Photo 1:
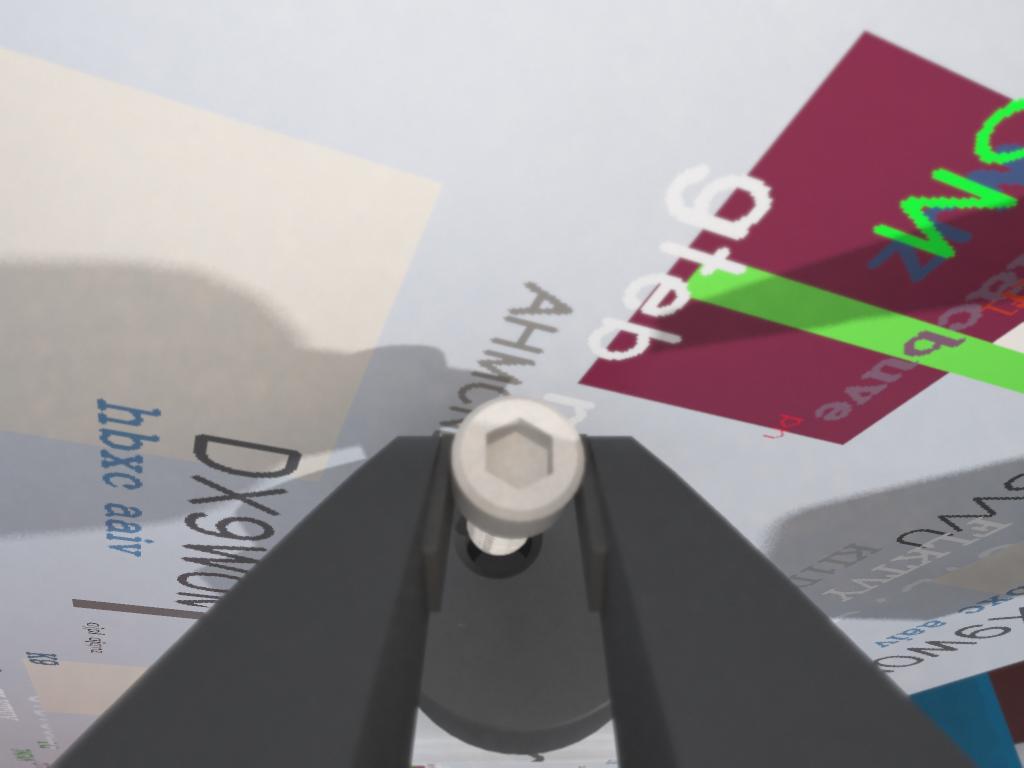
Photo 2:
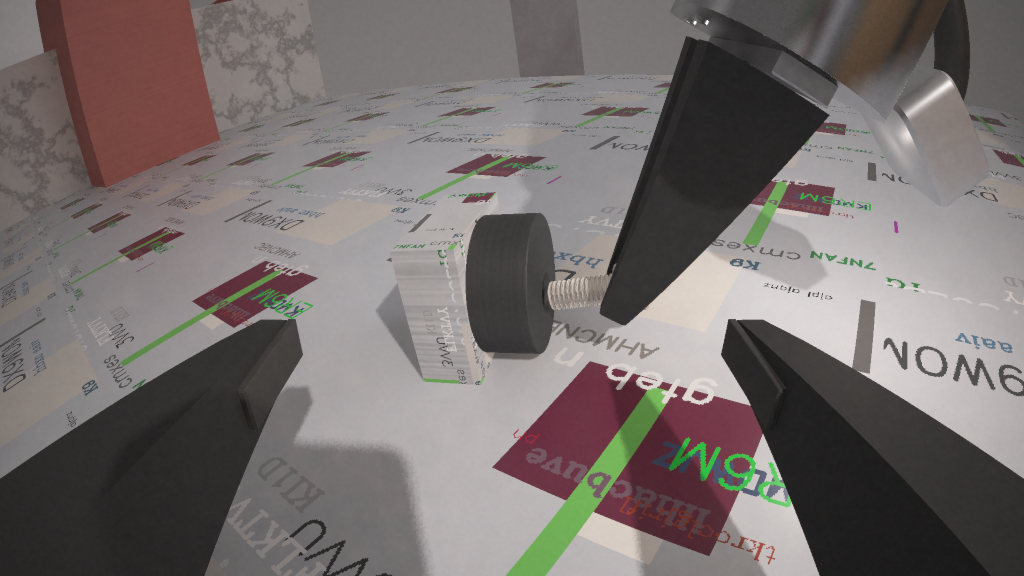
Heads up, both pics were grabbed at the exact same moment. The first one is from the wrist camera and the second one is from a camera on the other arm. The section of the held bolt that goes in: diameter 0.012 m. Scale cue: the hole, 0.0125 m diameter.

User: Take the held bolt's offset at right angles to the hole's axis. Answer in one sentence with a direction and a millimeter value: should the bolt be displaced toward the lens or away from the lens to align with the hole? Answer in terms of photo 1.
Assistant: It should be displaced 1 mm toward the lens.

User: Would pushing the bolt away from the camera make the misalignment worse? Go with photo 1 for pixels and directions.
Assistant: Yes

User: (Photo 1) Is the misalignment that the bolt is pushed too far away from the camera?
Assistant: Yes

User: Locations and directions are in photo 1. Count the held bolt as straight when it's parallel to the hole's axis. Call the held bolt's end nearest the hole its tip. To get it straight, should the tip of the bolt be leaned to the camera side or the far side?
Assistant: Lean it 11° to the camera side.

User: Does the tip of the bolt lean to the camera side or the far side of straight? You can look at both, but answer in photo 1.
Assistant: It leans to the far side, by 11°.

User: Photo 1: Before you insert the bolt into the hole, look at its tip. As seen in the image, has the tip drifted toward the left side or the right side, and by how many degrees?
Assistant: The left side, 5 degrees

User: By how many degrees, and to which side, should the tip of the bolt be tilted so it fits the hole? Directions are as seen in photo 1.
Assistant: 5° to the right

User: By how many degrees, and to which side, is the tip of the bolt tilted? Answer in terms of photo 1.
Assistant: 5° to the left
